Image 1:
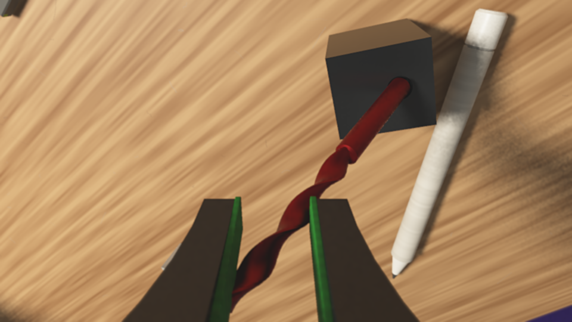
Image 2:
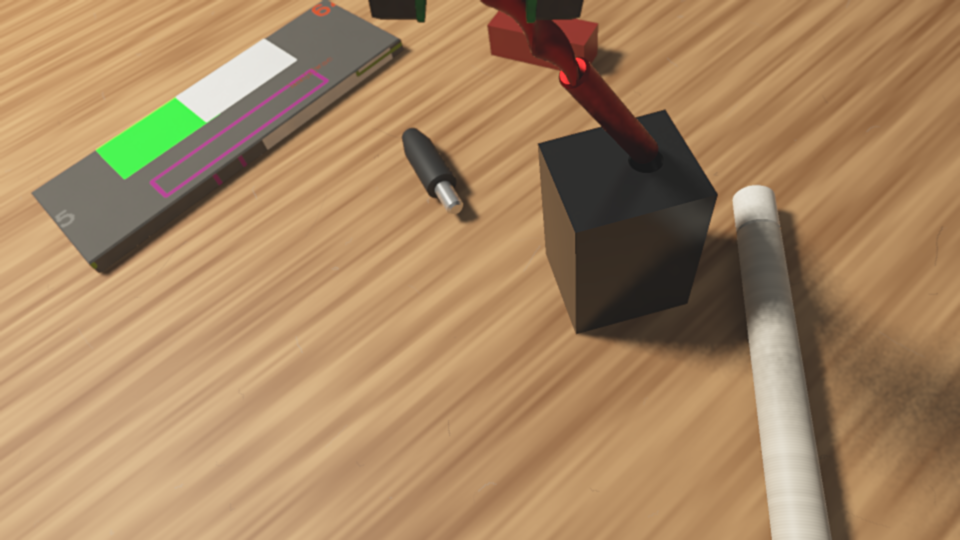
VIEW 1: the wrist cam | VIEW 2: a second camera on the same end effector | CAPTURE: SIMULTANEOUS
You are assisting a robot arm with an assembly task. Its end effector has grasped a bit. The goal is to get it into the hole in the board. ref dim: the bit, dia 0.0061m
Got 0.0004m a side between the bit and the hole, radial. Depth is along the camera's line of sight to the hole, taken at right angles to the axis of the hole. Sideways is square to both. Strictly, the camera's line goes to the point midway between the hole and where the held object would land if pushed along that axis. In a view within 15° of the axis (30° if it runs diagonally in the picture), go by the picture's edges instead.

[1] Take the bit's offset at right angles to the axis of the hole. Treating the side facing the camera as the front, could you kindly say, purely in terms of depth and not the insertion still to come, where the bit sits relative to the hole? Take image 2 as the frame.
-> Behind it
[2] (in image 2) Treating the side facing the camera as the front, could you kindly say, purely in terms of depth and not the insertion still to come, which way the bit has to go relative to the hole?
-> Toward the front
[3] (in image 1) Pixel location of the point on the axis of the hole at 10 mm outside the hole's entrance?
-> (404, 98)
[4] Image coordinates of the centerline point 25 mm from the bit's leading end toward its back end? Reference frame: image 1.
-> (366, 129)
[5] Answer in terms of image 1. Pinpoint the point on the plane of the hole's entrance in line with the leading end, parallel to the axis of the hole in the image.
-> (400, 84)
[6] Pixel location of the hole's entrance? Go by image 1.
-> (399, 88)
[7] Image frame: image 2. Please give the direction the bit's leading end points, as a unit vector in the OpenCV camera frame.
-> [0.56, 0.24, 0.79]
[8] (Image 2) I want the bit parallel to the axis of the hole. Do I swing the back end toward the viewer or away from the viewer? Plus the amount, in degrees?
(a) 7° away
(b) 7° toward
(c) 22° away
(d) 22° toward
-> c
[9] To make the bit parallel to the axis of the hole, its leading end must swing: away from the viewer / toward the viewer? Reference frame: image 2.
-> toward
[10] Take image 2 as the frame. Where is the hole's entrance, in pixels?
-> (645, 160)
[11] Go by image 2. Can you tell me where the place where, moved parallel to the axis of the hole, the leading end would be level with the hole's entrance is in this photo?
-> (645, 156)
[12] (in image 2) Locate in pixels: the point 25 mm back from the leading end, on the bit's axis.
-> (600, 101)
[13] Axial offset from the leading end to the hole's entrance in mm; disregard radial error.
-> 1.4 mm
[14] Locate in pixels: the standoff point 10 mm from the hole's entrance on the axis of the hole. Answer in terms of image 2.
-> (650, 126)
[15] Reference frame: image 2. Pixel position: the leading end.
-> (645, 152)
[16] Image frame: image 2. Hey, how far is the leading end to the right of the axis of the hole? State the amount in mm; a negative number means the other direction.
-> -0.3
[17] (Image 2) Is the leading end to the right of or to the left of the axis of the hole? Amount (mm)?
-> left, 0.3 mm
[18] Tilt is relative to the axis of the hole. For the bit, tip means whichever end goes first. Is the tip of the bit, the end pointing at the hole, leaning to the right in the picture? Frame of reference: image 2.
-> Yes
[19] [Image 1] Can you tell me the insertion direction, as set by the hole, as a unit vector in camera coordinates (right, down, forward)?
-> [0.13, -0.45, 0.88]
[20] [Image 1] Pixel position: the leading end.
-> (400, 85)
